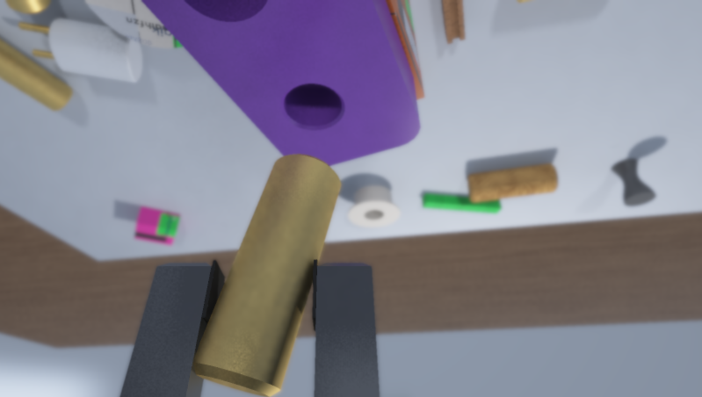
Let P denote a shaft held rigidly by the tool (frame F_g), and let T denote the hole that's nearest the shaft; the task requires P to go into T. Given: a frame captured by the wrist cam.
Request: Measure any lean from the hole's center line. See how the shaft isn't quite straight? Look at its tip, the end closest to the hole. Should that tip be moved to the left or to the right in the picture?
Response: Left
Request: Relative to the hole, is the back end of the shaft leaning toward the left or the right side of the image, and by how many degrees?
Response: Toward the left side, 14 degrees
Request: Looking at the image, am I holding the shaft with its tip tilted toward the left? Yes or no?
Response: No
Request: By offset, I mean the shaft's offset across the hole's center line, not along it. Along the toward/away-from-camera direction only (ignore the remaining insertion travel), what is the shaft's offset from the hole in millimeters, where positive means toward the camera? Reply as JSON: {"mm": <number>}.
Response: {"mm": 15.7}
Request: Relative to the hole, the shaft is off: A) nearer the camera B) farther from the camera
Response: A
